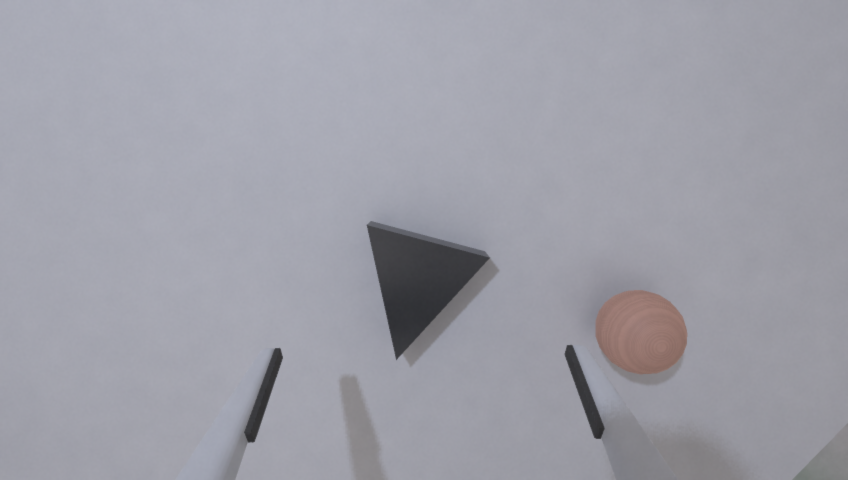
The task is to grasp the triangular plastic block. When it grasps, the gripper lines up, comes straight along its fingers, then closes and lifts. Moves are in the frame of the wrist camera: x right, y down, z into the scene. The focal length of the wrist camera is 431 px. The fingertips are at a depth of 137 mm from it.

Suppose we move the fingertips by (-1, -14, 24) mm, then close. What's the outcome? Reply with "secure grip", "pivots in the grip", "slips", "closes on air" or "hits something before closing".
closes on air

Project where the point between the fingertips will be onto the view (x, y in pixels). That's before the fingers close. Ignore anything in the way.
(420, 297)

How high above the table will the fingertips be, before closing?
20 mm

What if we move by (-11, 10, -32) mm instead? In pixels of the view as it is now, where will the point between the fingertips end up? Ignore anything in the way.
(379, 425)

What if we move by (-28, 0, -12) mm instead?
(326, 360)

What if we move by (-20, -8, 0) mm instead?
(360, 325)

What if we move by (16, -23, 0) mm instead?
(475, 278)
